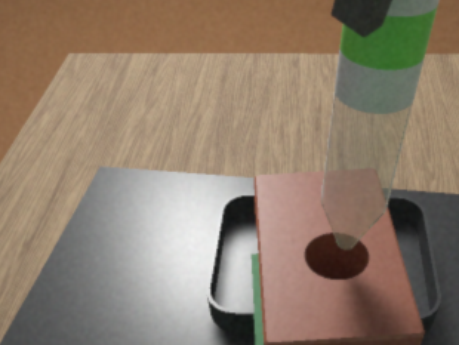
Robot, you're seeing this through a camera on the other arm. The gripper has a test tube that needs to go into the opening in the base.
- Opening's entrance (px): [336, 255]
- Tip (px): [345, 244]
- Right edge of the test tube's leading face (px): [353, 245]
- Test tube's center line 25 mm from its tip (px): [355, 192]
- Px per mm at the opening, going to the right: 2.5
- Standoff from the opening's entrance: 0.92 cm
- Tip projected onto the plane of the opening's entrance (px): [343, 260]

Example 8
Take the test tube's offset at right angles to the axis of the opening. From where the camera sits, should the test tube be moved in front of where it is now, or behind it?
behind

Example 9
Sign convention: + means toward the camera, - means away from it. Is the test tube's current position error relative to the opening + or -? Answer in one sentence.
The error is +.

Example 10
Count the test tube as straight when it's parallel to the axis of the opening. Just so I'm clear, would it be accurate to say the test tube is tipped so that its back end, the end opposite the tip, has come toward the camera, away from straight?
No

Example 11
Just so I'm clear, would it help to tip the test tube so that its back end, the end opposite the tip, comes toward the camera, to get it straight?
Yes
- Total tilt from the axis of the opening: 4°
